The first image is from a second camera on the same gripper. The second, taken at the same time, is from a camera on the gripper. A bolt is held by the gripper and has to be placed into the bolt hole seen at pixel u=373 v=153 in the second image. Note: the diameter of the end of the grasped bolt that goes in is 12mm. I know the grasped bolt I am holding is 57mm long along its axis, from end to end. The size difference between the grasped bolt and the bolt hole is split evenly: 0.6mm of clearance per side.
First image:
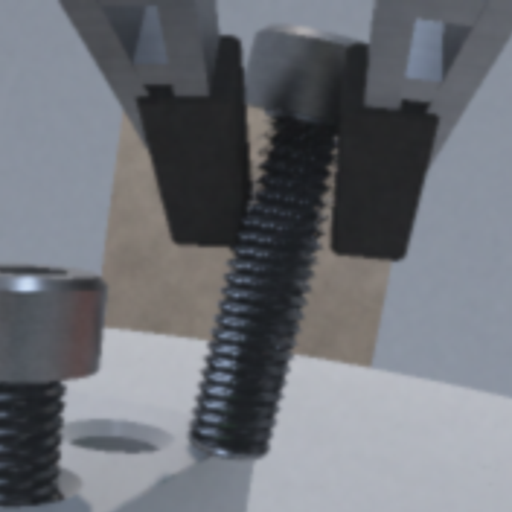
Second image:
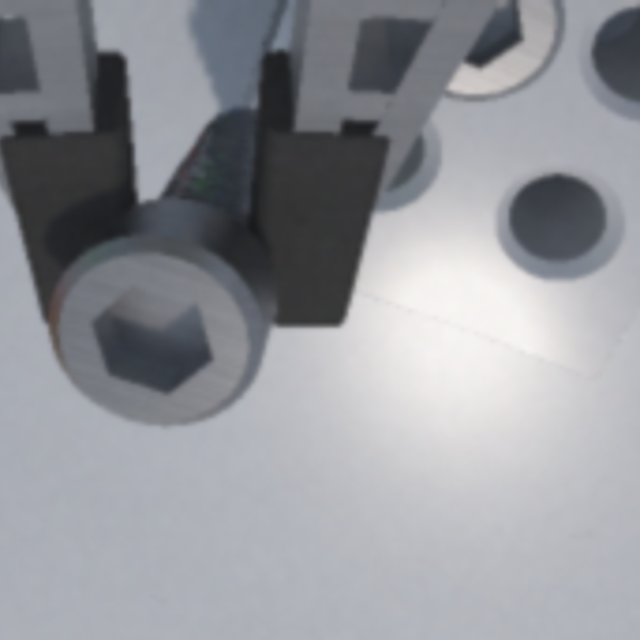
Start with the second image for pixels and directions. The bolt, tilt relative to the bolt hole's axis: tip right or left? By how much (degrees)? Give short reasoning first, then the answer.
Tip at (245, 150)
50 mm back along its center line: (167, 308)
If it were straight, that would be at (215, 339)
The difference has a component of 47.2 px left
At about 11.27 px/mm, that's 47.2 / 11.27 = 4.2 mm
Its rear end leans asin(4.2 / 50) = 5° that way, so its tip points right
So: Right, 5 deg
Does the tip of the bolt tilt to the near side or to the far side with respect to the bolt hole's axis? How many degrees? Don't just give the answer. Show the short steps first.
Tip at (245, 150)
50 mm back along its center line: (167, 308)
If it were straight, that would be at (215, 339)
The difference has a component of 28.8 px to the near side
At about 9.55 px/mm, that's 28.8 / 9.55 = 3.0 mm
Its rear end leans asin(3.0 / 50) = 3° that way, so its tip points to the far side
So: Far side, 3 deg
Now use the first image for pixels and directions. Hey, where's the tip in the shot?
(227, 445)
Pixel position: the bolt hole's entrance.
(115, 435)
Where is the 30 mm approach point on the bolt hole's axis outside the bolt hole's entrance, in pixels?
(140, 222)
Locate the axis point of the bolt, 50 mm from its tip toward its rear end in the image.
(318, 90)
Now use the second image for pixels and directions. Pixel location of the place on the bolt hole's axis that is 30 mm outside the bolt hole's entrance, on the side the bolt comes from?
(383, 250)
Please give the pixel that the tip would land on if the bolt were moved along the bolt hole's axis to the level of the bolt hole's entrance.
(245, 148)
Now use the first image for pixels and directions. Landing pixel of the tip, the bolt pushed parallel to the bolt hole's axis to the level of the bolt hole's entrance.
(226, 450)
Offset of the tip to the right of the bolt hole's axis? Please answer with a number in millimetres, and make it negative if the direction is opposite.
+15.6
